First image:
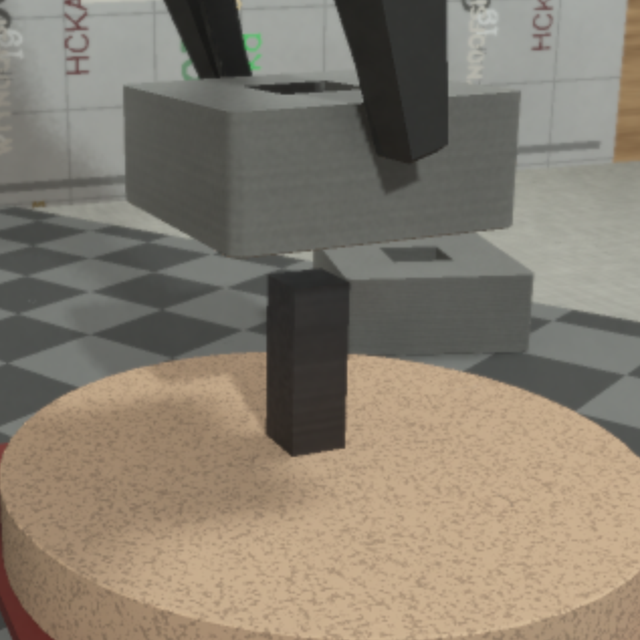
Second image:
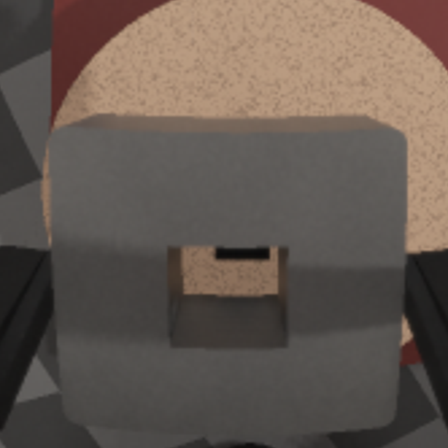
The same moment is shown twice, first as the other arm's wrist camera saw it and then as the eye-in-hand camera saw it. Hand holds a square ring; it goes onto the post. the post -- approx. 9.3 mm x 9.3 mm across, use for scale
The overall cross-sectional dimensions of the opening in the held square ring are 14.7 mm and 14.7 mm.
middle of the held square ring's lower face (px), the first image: (303,212)
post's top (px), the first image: (307,278)
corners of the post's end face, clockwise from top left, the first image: (267,274), (320,268), (350,282), (294,289)
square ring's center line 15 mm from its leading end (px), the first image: (305,116)
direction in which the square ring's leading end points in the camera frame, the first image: [0.03, 0.97, 0.25]
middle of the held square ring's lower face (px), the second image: (230,253)
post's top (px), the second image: (242,235)
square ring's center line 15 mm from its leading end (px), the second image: (228,287)
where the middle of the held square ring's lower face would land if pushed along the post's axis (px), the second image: (231,235)
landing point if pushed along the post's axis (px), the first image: (302,275)

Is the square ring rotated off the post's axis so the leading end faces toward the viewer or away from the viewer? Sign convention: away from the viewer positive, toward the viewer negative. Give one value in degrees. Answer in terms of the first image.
0

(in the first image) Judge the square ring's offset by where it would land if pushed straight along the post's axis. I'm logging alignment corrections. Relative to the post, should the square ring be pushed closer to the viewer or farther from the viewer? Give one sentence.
It should be pushed closer to the viewer.

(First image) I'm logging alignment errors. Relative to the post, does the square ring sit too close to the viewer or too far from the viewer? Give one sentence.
It sits too far from the viewer.

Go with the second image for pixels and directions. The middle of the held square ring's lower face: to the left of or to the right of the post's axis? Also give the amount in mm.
left, 1.8 mm
